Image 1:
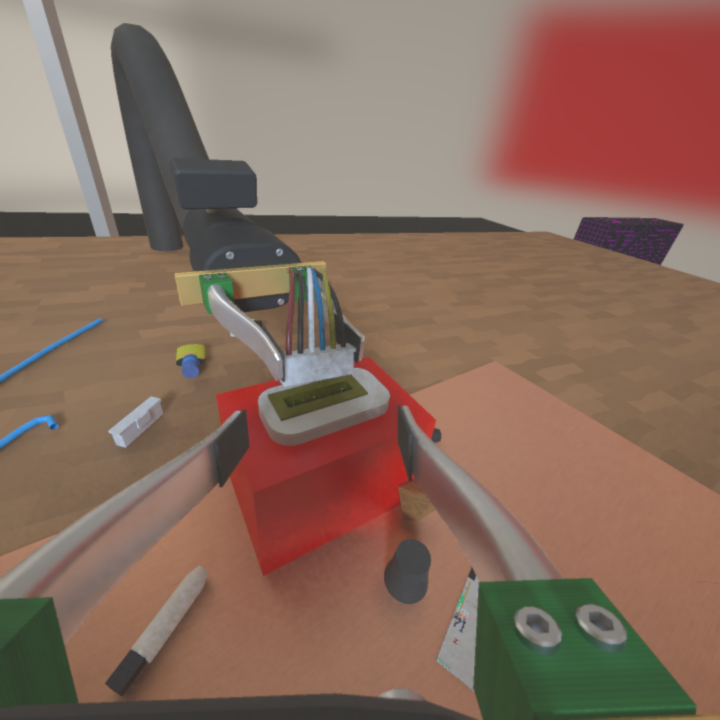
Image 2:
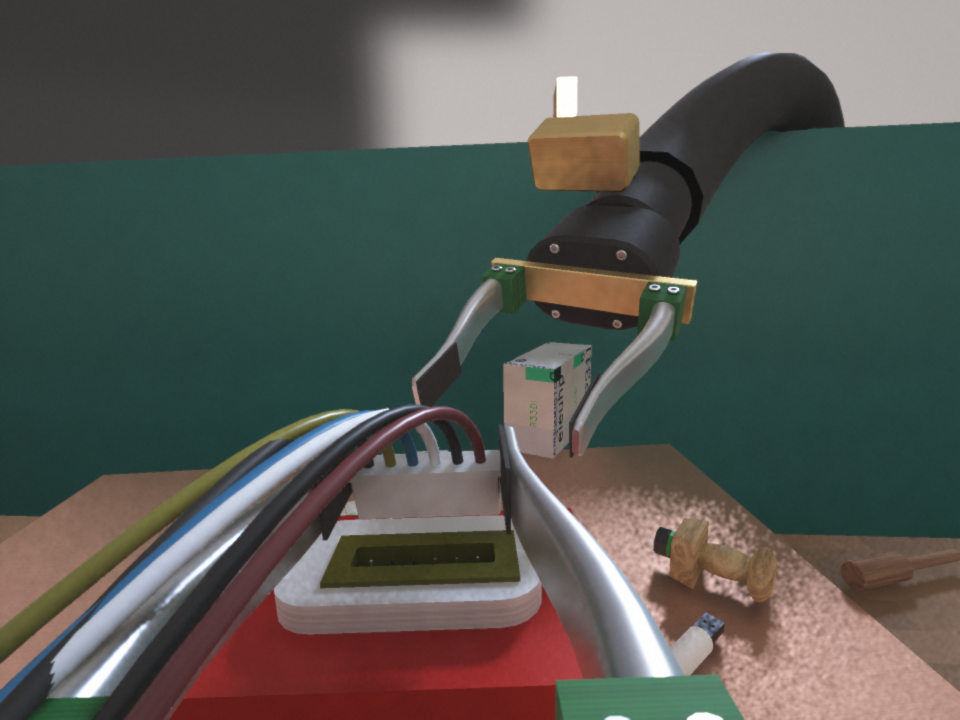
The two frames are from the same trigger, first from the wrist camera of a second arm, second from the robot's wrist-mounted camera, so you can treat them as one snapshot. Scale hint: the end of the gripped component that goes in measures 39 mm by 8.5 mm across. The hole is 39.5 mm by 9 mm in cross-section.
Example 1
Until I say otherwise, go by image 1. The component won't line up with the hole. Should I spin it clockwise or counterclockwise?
Spin it 3° counterclockwise.
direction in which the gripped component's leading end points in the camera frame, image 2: [0.07, 0.91, 0.42]
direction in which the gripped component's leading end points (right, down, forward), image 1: [-0.03, 0.93, 0.37]
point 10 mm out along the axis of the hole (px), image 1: (319, 379)
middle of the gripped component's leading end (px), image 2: (430, 506)
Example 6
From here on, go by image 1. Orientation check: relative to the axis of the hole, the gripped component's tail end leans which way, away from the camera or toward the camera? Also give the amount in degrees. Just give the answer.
12° away
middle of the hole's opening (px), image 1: (319, 393)
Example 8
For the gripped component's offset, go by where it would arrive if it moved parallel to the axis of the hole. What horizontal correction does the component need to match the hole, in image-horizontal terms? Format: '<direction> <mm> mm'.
right 1 mm
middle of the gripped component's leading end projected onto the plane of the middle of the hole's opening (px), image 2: (432, 549)
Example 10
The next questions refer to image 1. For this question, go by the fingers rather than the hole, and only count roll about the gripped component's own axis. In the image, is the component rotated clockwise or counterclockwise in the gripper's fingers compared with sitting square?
clockwise
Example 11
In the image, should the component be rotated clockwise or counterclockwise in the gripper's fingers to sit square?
counterclockwise
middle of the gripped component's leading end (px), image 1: (317, 377)
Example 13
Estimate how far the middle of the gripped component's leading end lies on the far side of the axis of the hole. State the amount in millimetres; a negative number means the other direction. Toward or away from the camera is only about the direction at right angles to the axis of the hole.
-3
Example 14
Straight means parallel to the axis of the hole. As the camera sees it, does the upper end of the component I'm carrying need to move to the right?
Yes
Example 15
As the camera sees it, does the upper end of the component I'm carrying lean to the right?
No
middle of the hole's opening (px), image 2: (424, 554)
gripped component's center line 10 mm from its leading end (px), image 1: (317, 359)
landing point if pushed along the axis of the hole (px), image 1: (317, 396)
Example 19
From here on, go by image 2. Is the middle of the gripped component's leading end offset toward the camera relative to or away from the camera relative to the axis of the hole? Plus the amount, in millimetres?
2 mm away
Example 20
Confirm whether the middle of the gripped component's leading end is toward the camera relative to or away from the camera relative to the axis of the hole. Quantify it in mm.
2 mm away
